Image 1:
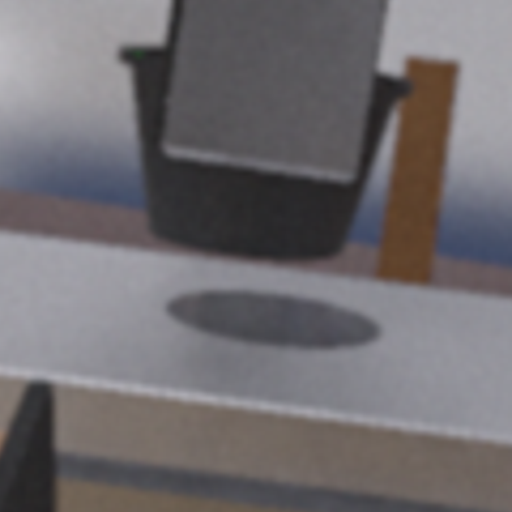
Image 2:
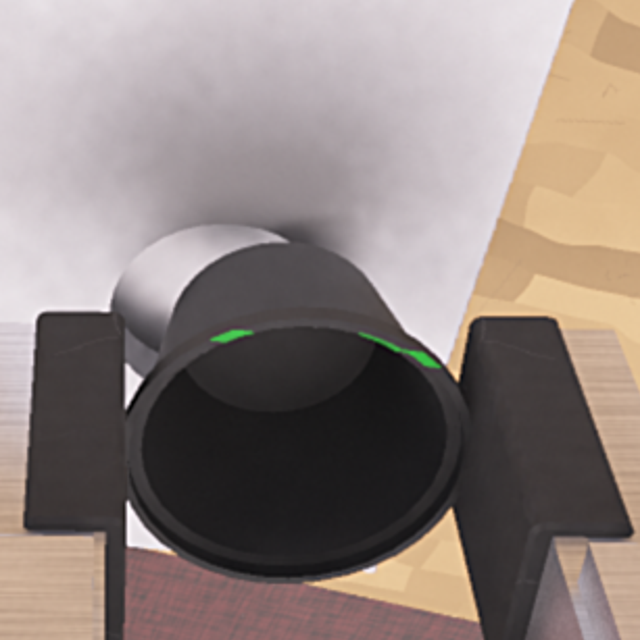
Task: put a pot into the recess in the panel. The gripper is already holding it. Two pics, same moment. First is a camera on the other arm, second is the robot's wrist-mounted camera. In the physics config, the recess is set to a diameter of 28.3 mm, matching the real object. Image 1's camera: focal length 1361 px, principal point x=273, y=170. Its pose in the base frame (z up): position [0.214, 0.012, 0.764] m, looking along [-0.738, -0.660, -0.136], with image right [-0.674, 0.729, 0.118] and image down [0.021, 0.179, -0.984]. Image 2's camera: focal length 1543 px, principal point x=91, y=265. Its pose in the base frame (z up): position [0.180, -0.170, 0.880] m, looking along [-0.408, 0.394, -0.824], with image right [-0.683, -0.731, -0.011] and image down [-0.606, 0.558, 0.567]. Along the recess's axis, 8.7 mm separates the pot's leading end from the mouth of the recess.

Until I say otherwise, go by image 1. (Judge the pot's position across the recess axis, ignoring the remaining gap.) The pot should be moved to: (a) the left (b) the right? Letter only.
b
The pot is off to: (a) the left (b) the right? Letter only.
a
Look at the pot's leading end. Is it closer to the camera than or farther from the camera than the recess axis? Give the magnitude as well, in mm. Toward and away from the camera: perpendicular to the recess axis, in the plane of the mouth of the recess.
farther, 5.8 mm
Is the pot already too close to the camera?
No
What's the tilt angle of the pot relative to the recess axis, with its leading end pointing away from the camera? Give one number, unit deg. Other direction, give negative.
0
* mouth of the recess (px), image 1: x=273, y=317
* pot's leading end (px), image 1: x=245, y=238
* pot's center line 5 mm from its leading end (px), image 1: x=250, y=202
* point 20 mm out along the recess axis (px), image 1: x=292, y=165
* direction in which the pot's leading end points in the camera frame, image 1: [-0.12, 0.98, 0.14]
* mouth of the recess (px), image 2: x=219, y=316
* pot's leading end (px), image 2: x=276, y=330
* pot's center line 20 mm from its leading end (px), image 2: x=292, y=438
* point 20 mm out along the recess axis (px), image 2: x=228, y=417
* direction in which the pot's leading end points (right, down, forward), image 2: [0.01, -0.57, 0.82]
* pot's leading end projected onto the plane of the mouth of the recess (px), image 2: x=270, y=289
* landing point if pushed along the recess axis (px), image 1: x=238, y=302
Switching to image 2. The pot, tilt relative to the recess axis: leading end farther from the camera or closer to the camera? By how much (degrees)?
0°
